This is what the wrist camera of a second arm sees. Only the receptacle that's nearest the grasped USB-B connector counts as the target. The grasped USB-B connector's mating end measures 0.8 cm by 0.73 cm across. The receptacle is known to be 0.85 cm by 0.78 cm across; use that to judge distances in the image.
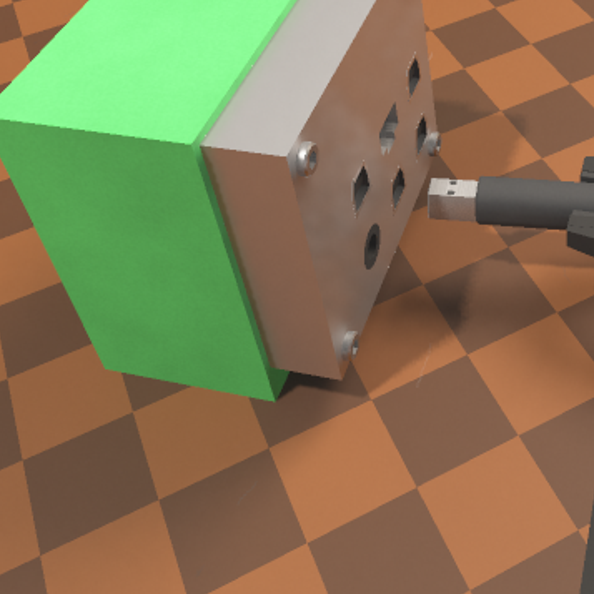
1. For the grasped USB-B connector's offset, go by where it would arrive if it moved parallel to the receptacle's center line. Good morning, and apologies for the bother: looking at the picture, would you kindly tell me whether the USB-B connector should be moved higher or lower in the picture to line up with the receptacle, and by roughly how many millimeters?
Higher, by 1.3 mm
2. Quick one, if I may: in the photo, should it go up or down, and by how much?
Up, 1.3 mm
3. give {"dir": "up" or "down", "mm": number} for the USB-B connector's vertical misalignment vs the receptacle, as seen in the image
{"dir": "down", "mm": 1.3}
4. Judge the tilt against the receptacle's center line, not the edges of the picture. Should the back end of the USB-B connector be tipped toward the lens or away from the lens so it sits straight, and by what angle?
Toward the lens, 5°
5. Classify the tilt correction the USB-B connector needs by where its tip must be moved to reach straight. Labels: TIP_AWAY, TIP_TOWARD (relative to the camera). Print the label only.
TIP_AWAY
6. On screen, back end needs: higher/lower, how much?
Lower, 4°
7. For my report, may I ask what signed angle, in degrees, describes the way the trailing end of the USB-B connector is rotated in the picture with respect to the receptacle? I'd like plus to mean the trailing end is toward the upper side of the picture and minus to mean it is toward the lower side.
+4°
